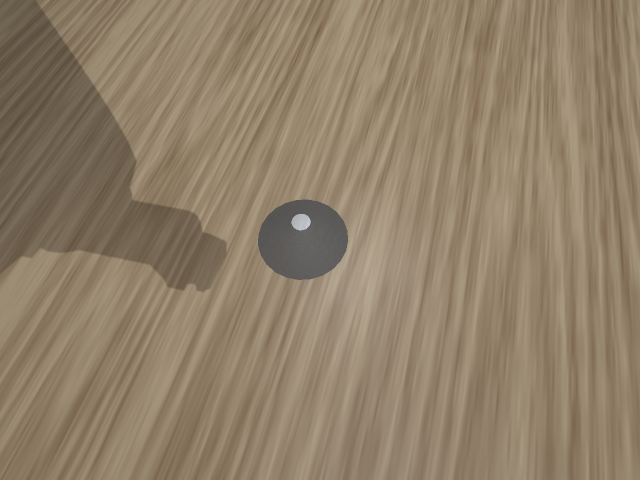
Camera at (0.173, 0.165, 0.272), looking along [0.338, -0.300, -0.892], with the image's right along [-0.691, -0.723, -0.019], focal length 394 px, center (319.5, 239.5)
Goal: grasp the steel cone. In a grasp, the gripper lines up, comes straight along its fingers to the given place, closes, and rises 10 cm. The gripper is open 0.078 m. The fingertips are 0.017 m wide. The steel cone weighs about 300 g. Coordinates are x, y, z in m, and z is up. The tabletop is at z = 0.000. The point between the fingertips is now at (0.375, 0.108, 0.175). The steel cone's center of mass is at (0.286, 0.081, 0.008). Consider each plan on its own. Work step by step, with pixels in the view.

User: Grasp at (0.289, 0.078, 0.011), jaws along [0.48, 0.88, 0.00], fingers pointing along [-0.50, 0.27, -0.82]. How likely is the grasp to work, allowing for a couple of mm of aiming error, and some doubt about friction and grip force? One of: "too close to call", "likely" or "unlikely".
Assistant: Open fingertips: (252, 239) and (352, 214)
Their height above the table: 0.011 m
Way in: clear.
The fingers overlap it by 0.013 m from their tips.
They meet a corner or a slope.
That's too steep for friction to hold.
Answer: unlikely

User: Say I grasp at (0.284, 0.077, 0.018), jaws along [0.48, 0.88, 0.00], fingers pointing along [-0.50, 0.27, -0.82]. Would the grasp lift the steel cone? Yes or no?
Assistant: Open fingertips: (256, 238) and (358, 212)
Their height above the table: 0.018 m
Way in: clear.
The fingers overlap it by 0.009 m from their tips.
They meet a corner or a slope.
That's too steep for friction to hold.
Answer: No
